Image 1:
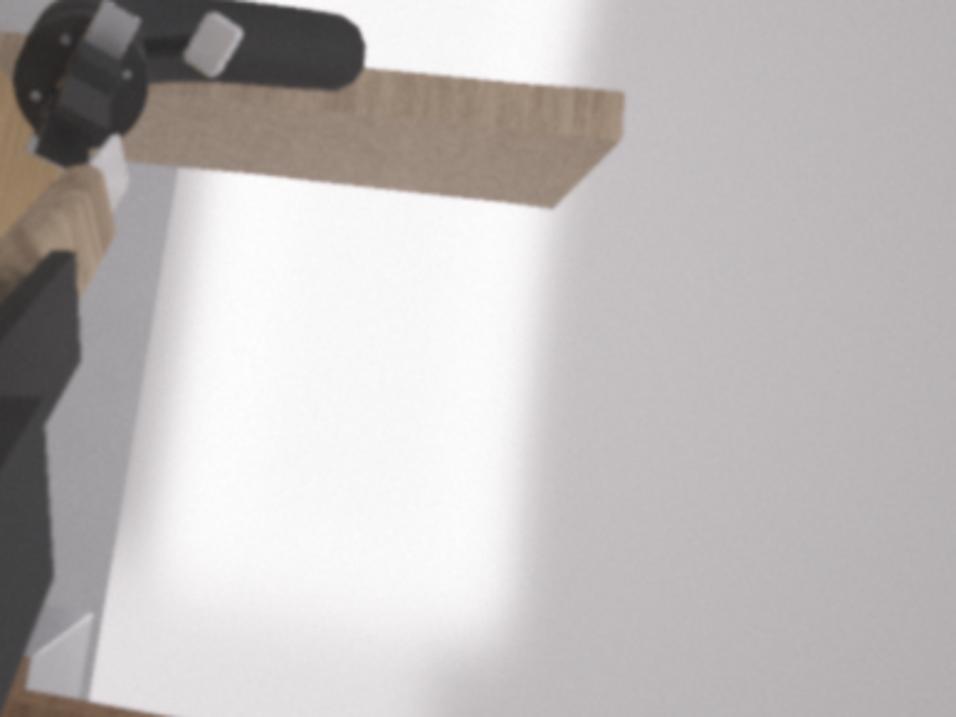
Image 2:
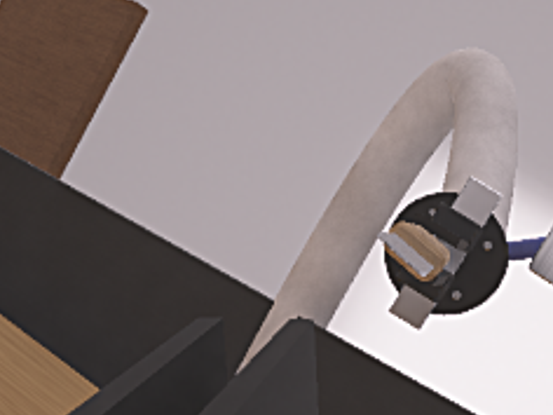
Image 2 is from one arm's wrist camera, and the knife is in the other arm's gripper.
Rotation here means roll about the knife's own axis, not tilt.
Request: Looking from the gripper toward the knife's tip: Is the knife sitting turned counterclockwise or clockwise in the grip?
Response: counterclockwise
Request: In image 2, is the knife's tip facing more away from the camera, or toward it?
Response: toward
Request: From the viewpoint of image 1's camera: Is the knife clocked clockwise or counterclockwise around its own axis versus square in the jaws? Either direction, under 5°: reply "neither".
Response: counterclockwise
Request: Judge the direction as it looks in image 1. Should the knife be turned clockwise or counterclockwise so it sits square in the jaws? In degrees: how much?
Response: clockwise, 10°
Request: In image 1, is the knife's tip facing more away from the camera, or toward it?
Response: away
